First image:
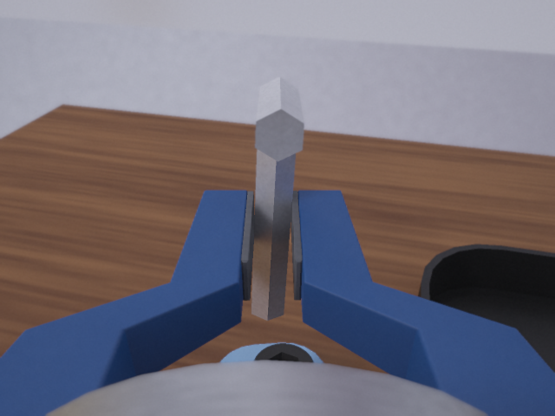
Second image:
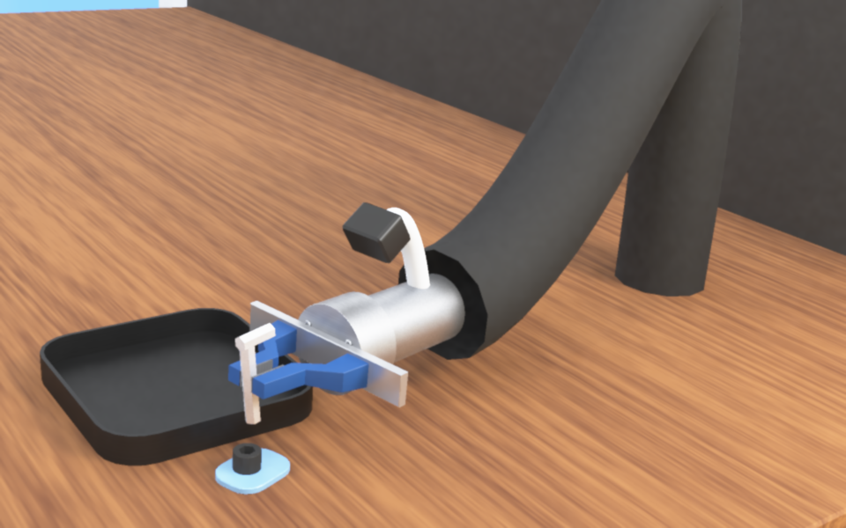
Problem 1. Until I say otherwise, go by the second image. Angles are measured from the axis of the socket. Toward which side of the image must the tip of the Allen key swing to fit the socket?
Left
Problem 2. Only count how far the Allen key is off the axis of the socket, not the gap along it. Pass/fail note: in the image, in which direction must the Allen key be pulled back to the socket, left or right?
Left
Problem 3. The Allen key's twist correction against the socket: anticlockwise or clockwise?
The twist correction is anticlockwise.
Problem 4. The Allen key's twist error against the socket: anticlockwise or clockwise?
The twist error is clockwise.
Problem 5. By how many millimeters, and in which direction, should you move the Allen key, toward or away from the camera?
2.9 mm away from the camera
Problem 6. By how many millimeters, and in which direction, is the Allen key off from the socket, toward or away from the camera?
2.9 mm toward the camera
